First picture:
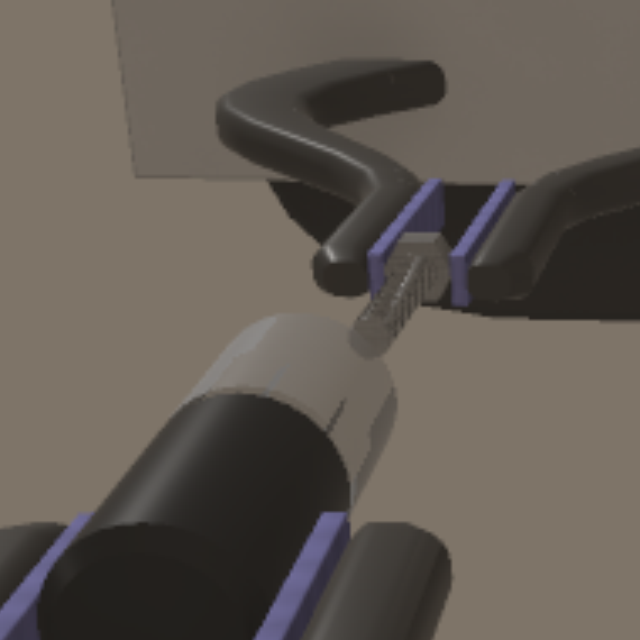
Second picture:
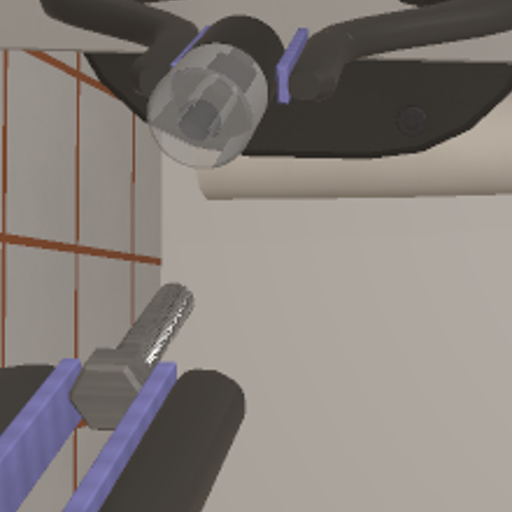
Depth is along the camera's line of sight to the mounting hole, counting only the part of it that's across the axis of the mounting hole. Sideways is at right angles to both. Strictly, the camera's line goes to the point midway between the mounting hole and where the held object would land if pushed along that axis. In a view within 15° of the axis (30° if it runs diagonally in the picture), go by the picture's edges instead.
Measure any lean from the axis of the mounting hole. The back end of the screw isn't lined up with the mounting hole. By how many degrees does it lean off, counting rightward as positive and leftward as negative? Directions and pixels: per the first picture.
+3°

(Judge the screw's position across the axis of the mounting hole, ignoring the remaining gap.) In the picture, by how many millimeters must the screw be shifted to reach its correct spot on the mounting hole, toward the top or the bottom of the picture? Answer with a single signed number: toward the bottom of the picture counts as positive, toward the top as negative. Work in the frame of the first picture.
-7 mm

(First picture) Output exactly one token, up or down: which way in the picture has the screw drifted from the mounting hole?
down

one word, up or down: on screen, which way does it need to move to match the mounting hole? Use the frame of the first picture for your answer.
up

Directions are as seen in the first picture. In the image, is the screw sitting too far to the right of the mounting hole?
No
